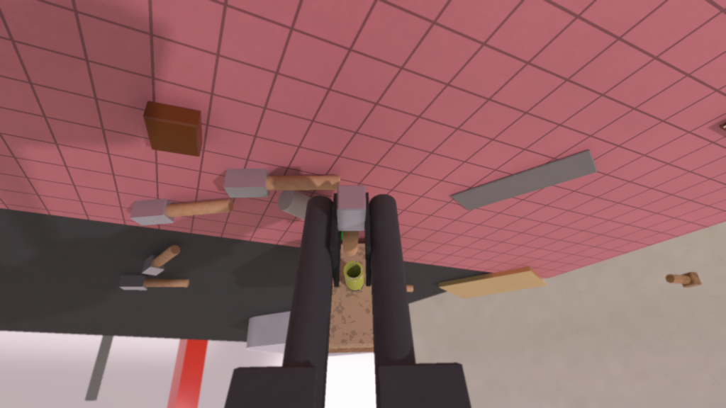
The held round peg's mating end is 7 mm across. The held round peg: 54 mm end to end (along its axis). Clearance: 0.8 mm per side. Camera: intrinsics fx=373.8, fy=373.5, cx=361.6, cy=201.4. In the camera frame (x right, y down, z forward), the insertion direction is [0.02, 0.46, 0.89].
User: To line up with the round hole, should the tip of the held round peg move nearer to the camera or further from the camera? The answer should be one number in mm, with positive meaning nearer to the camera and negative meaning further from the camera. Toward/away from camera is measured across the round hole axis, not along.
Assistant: -1

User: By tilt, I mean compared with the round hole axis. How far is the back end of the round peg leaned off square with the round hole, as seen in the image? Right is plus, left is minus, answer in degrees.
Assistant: 2.9°

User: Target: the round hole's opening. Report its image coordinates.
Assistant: x=353, y=270

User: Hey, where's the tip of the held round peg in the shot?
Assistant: x=350, y=249

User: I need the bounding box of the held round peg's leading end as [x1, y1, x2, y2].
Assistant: [344, 243, 356, 255]

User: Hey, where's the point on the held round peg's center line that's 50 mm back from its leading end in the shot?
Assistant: x=351, y=202

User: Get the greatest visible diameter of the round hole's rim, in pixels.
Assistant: 15 px

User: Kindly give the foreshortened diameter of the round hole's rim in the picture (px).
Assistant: 15 px

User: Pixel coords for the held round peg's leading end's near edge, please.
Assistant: x=351, y=255

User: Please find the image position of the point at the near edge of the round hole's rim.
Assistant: x=354, y=277

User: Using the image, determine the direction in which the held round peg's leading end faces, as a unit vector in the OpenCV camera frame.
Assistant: [-0.04, 0.46, 0.89]

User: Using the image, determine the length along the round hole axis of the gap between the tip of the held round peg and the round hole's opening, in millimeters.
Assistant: 36 mm

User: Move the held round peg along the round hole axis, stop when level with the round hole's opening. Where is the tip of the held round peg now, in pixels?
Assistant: x=353, y=271

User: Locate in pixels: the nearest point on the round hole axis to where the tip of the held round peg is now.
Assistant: x=350, y=248

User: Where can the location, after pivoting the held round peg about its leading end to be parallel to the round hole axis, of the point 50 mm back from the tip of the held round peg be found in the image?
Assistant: x=344, y=202
